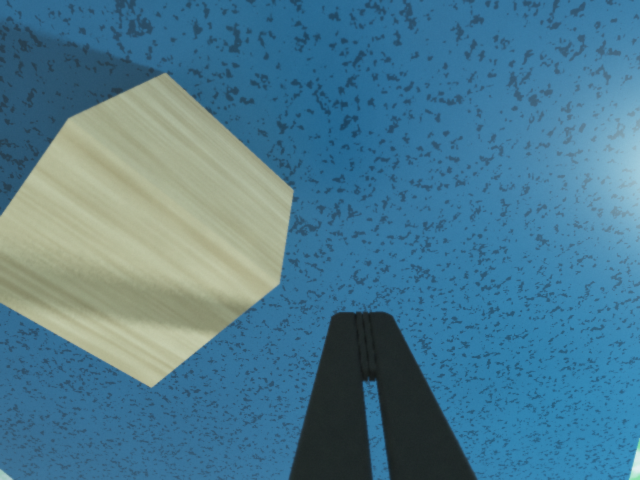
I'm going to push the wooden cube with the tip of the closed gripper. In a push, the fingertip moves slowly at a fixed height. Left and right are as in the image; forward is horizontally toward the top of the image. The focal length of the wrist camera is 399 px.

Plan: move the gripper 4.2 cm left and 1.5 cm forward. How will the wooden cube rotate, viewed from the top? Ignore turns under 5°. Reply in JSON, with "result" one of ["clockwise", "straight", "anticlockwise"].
{"result": "straight"}

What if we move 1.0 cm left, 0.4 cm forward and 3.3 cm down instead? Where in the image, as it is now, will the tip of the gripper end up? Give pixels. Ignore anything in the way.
[326, 242]

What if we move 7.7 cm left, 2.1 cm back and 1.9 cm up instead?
[72, 425]

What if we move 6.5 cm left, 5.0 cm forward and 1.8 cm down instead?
[110, 116]

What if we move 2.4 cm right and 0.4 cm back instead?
[444, 328]

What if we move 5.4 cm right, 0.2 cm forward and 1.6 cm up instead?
[592, 356]
